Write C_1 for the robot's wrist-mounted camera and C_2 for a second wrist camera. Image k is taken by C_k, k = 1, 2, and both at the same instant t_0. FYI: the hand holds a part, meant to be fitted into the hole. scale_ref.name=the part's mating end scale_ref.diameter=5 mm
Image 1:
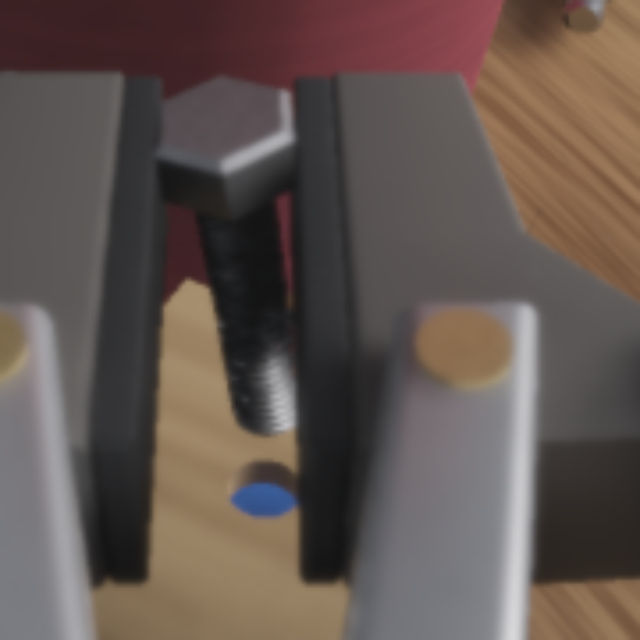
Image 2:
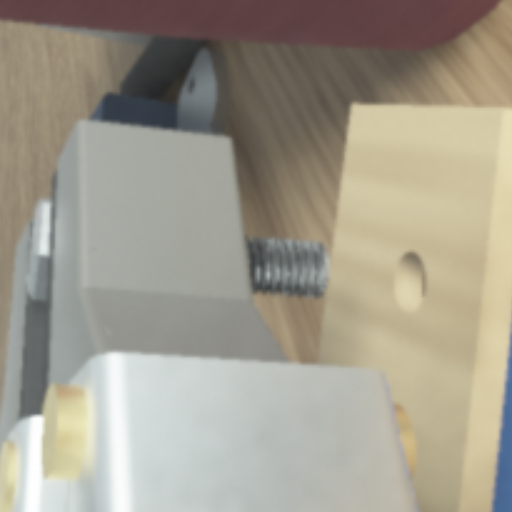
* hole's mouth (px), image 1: (264, 488)
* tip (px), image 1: (268, 410)
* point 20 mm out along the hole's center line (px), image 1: (279, 293)
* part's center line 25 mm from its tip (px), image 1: (221, 120)
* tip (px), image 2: (320, 270)
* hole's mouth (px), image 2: (409, 281)
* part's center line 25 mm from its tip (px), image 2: (35, 246)
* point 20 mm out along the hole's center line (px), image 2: (200, 253)
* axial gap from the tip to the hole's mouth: 8.7 mm
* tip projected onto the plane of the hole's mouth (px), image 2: (409, 282)
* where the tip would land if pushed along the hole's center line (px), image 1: (262, 488)

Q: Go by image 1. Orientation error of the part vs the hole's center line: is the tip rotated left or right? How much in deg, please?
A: right, 9°

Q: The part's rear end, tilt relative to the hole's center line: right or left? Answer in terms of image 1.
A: left

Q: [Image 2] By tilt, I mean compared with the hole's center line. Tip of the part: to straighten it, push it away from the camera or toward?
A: Away

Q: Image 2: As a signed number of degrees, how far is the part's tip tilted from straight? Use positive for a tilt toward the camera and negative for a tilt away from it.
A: +8°
